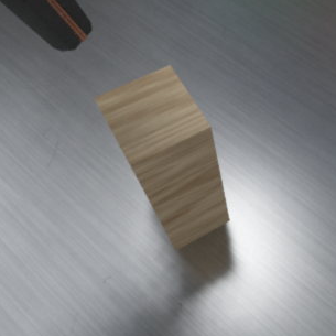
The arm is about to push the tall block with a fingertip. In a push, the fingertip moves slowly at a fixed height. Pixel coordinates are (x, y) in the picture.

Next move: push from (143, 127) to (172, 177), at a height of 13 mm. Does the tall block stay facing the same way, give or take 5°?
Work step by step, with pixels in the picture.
In the picture, it goes mostly down.
The center of mass is at (173, 169). Projected to the push's height, it's at (184, 198).
The push's line passes through the center of mass.
Pushing down, through the center of mass, slides it with almost no turn.
Answer: Yes
